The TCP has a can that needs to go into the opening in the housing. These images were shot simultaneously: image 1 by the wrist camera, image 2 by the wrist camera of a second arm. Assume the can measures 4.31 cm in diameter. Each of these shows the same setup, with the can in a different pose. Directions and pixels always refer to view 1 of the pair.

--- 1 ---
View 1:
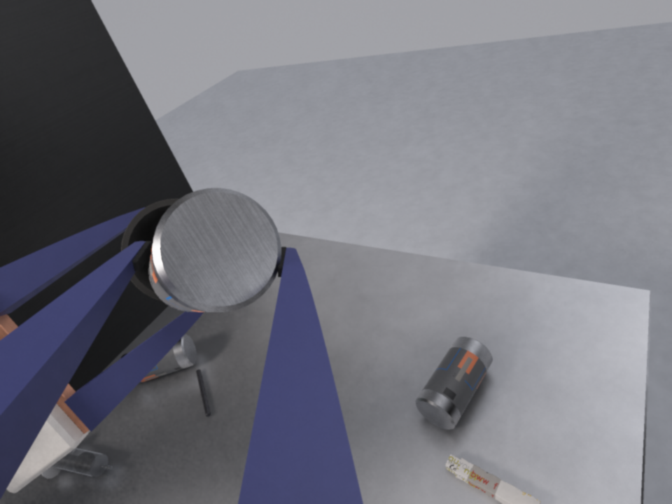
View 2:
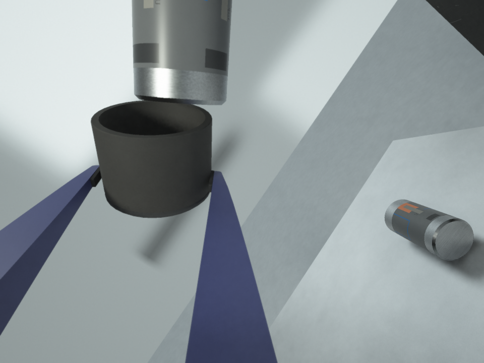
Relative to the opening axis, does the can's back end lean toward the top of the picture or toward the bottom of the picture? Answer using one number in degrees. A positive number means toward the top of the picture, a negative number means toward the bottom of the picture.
8
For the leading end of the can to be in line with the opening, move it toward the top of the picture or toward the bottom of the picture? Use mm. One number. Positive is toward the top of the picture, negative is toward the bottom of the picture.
10
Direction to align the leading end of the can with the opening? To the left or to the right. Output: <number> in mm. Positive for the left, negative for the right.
9

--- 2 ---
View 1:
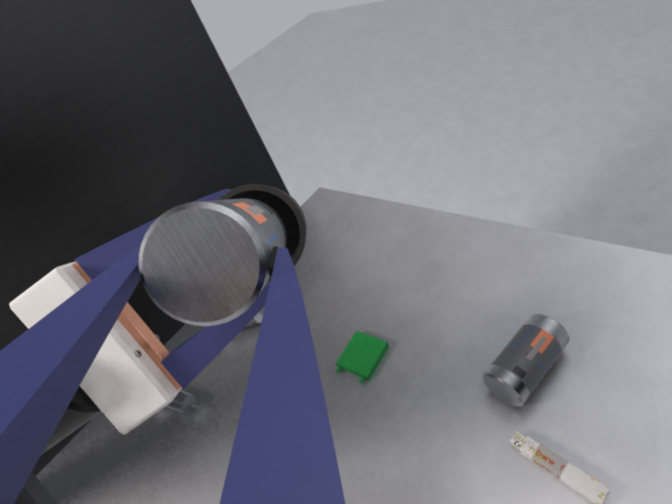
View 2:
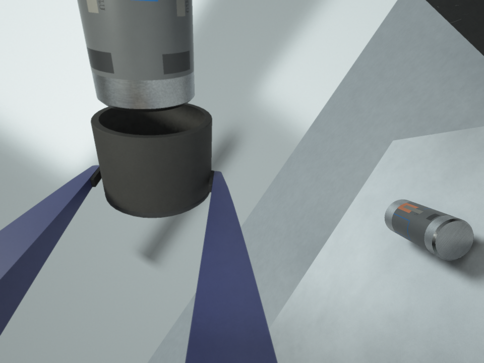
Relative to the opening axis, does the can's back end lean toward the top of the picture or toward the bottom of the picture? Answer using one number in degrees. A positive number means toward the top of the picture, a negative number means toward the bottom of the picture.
0
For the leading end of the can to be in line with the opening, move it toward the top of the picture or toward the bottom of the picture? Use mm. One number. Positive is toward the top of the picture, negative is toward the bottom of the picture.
1
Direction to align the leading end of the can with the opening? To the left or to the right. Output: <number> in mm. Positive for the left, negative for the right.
-3

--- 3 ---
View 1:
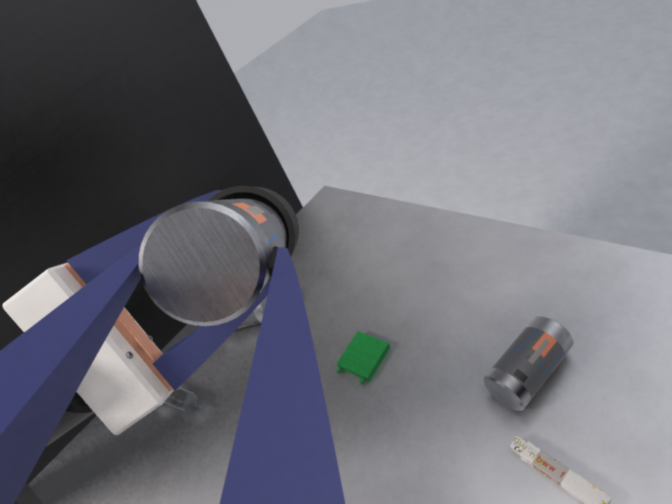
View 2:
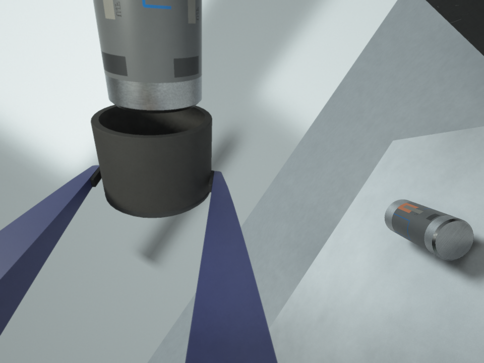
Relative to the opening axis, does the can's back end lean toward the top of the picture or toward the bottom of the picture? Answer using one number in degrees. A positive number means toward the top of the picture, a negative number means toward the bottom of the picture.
0
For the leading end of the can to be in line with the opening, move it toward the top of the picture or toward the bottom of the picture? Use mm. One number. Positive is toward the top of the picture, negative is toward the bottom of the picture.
0
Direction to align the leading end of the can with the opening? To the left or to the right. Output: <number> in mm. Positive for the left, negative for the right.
3

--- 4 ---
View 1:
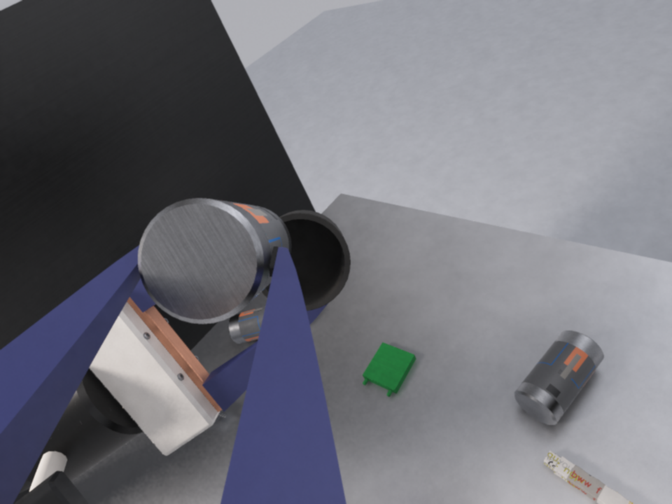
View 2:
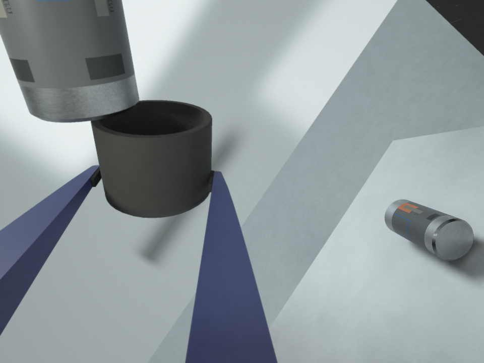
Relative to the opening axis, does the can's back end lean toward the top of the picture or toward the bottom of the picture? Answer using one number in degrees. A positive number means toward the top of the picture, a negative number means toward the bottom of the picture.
3
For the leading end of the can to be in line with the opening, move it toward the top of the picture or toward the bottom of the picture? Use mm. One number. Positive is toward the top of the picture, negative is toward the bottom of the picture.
-11
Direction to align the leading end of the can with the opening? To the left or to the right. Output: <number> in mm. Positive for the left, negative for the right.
-26
